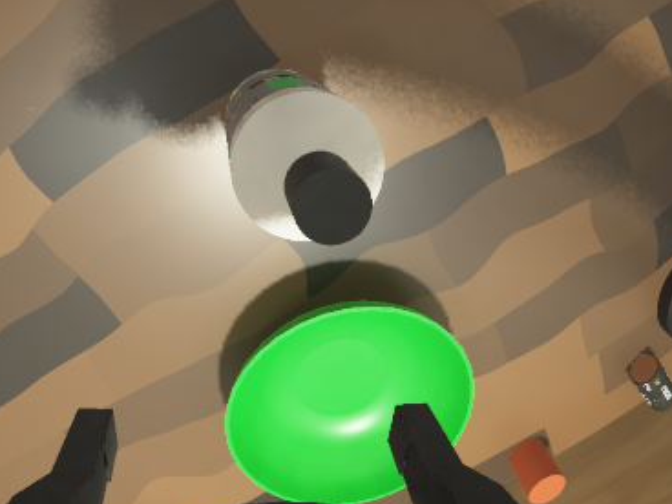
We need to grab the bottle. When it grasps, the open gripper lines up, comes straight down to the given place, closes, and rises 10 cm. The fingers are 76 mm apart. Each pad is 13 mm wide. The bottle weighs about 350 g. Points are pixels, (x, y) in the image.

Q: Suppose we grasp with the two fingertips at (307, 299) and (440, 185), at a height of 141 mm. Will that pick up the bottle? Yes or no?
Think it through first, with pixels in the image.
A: Way in: clear.
Between the pads: nothing. They close 12 mm to the side of it.
Answer: No
